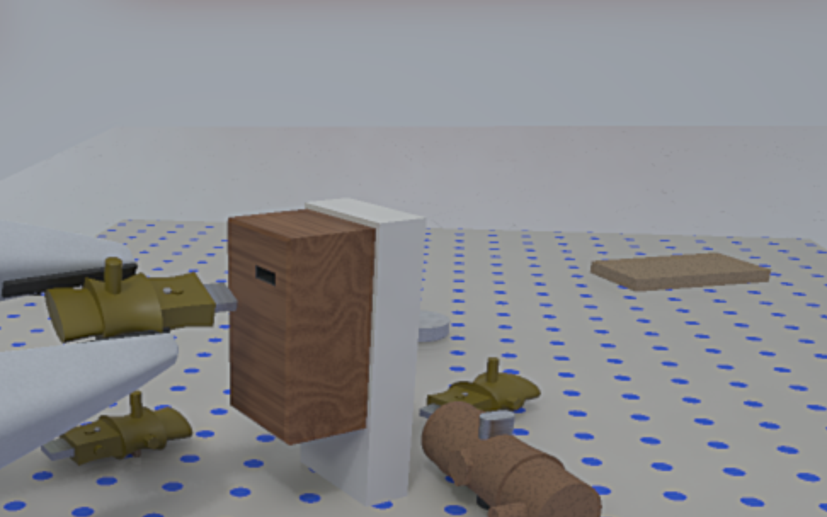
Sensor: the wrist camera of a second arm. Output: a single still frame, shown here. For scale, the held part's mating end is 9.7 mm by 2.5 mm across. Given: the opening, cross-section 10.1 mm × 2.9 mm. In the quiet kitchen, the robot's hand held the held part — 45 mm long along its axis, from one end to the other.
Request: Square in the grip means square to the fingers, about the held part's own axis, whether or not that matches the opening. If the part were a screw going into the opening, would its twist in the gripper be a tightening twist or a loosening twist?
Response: It would be a loosening twist of 20 degrees.
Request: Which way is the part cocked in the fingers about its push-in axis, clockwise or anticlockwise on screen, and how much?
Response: anticlockwise, 20°
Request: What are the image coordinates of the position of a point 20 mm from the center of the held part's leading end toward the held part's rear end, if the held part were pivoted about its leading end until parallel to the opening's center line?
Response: (157, 306)
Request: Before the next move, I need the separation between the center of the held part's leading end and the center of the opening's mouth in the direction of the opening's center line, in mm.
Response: 9.7 mm
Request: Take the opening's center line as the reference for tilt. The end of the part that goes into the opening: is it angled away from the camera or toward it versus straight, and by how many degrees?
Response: Toward the camera, 5°
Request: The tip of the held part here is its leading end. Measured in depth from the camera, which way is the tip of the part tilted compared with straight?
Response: Toward the camera
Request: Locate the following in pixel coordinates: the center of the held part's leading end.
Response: (230, 296)
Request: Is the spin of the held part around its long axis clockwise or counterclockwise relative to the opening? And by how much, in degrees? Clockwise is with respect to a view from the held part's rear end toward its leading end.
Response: clockwise, 17 degrees
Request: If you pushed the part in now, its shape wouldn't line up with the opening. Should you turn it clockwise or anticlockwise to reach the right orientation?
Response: Turn it anticlockwise.
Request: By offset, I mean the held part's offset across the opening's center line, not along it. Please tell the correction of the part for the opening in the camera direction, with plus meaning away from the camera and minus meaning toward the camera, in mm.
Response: -1.9 mm
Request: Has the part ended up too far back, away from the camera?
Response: Yes
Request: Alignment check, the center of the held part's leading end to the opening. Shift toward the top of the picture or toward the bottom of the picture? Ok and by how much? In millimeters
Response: up, 3.8 mm
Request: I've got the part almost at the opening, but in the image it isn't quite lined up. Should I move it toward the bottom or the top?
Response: top
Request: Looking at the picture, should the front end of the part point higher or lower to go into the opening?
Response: higher
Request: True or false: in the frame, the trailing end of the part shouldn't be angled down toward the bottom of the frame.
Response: False
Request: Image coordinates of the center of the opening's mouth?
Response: (265, 275)
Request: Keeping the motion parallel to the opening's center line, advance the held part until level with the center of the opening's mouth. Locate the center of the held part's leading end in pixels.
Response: (264, 291)
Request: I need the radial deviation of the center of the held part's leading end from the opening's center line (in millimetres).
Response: 4.3 mm
